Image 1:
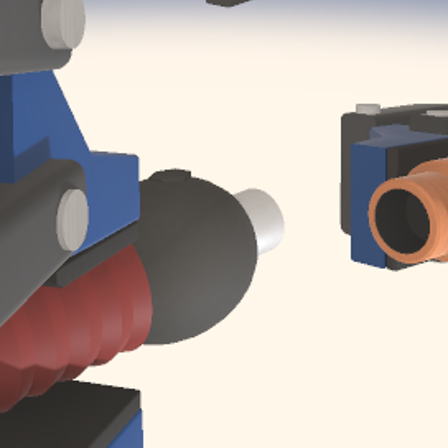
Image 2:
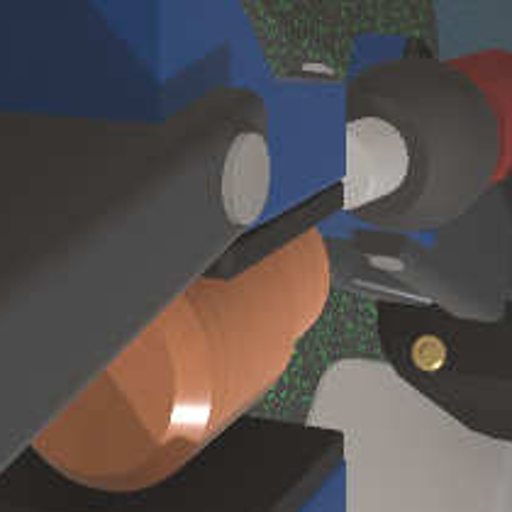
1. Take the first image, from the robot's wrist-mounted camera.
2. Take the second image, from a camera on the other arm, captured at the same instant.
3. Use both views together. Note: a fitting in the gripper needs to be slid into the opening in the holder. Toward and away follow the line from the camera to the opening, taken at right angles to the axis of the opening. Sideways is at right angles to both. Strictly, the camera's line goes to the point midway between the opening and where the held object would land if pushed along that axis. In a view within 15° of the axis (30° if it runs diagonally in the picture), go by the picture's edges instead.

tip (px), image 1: (261, 218)
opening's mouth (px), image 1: (401, 221)
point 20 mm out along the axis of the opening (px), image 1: (306, 245)
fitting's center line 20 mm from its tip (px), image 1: (136, 269)
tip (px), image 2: (337, 169)
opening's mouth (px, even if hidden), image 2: (259, 265)
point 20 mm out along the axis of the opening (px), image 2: (353, 205)
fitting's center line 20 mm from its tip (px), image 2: (427, 136)
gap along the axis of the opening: 26.5 mm
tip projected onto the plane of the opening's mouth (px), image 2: (211, 239)
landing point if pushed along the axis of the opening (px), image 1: (392, 190)
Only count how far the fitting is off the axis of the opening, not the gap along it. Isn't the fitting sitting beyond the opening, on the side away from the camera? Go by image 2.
Yes
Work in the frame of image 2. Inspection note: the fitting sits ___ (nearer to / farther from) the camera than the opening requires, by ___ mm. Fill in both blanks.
Farther from, 2.6 mm
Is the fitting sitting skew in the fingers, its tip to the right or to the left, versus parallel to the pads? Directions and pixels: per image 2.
left
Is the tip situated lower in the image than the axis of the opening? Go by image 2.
no
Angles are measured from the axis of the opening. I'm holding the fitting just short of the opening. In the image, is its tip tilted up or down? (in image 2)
Up
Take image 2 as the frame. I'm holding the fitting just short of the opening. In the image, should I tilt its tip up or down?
Down
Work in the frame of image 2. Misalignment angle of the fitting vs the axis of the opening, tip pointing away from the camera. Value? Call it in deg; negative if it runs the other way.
+6
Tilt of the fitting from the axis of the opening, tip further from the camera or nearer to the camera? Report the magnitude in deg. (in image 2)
6 degrees further
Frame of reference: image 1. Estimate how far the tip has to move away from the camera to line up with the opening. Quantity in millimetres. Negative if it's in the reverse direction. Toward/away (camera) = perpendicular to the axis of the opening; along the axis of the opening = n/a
-0.1
